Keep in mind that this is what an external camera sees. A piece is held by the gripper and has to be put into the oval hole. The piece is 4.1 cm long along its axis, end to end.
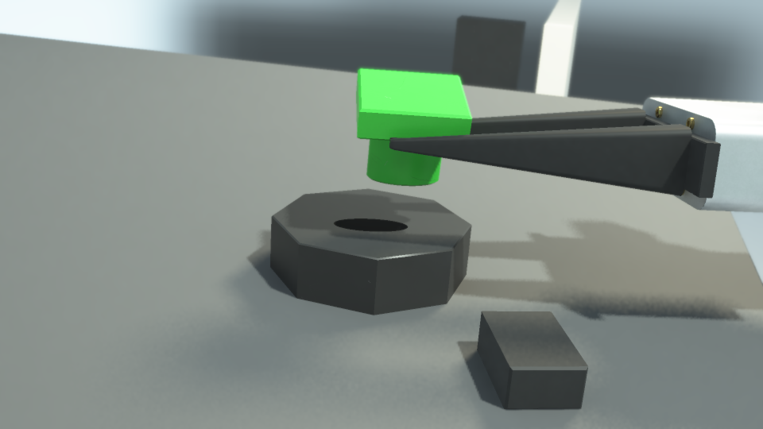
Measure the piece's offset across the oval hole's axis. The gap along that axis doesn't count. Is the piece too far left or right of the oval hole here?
right
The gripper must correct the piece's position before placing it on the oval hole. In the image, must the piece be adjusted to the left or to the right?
To the left
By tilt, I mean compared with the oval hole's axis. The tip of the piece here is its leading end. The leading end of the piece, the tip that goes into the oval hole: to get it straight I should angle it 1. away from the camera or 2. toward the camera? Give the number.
2
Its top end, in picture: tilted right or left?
right
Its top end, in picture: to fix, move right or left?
left
